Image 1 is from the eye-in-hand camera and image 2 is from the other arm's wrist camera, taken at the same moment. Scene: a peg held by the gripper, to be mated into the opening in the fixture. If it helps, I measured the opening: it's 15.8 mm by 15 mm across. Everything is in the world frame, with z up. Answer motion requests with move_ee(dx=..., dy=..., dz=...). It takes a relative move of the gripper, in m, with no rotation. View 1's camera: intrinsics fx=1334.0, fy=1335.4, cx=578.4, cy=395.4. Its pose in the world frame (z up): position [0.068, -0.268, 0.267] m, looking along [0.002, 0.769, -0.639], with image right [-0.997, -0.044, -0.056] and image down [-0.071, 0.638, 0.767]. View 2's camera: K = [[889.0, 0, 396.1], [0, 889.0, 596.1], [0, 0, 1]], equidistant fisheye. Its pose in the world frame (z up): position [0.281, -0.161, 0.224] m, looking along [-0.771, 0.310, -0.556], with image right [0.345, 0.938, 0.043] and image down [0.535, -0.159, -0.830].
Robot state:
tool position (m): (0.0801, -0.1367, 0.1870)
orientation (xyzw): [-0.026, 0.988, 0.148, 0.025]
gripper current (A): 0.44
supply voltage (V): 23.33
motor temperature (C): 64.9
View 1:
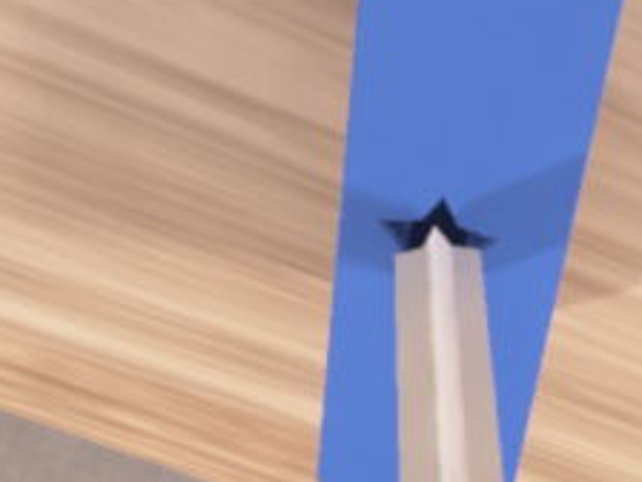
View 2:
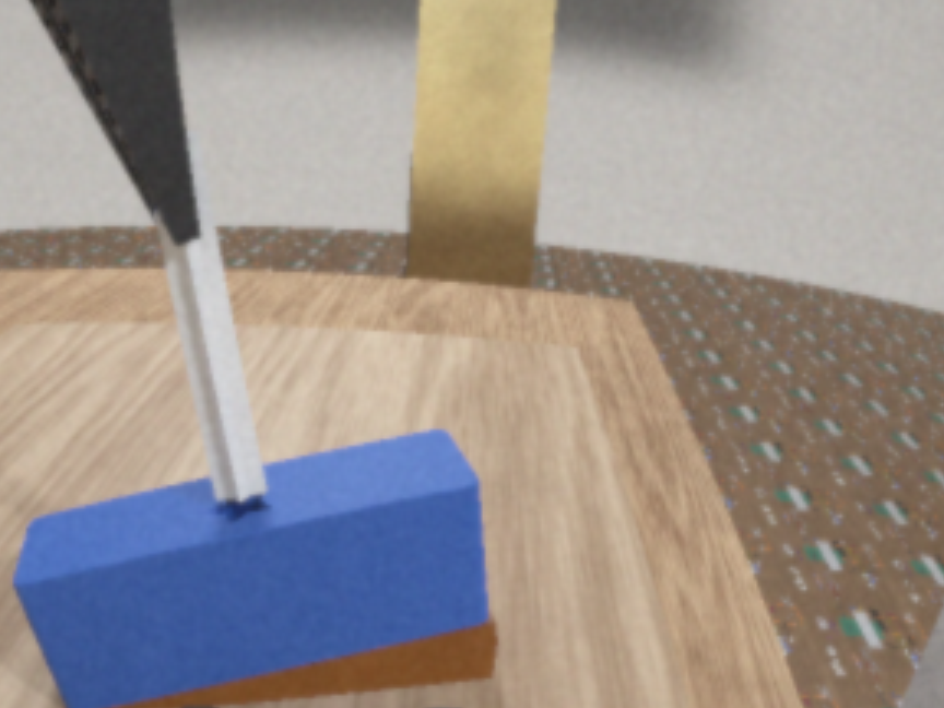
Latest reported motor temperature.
64.9 C
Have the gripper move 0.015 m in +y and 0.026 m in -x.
move_ee(dx=-0.0260, dy=0.0150, dz=0.0000)
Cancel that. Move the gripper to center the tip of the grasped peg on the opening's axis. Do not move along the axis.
move_ee(dx=0.0006, dy=-0.0013, dz=-0.0002)
